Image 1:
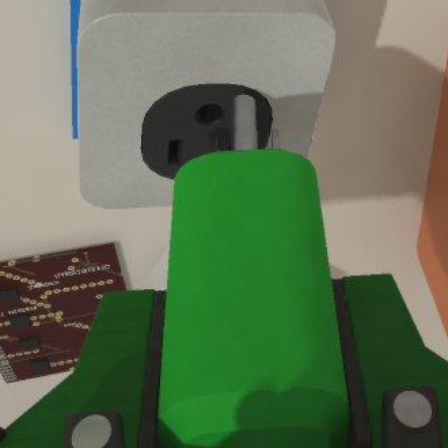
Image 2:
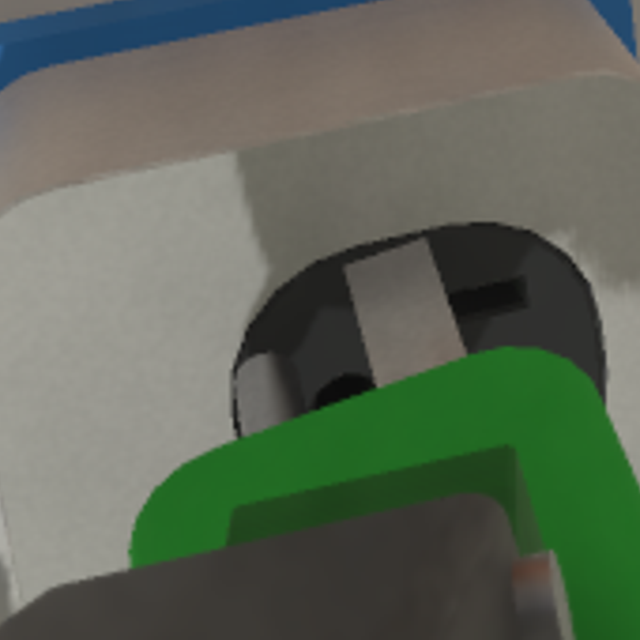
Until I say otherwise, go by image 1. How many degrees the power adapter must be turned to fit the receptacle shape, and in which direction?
8° clockwise

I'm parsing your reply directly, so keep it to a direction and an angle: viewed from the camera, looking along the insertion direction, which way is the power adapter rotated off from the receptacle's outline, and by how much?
counterclockwise 8°

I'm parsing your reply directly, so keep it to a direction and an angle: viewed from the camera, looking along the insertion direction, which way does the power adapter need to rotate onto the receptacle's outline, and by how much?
clockwise 8°

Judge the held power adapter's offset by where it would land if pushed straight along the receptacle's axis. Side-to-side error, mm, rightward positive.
8 mm

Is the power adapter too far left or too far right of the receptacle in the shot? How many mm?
Right, 8 mm

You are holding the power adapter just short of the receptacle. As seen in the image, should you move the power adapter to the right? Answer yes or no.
No

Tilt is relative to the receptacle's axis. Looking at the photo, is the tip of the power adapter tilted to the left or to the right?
To the right.

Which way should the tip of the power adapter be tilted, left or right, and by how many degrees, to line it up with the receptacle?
Left, 6 degrees

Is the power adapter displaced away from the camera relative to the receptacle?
No

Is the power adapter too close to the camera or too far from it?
Too close

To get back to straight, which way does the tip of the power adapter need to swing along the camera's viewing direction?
Toward the camera

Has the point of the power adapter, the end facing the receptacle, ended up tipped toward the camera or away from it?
Away from it

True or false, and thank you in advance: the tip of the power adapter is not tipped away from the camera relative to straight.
False
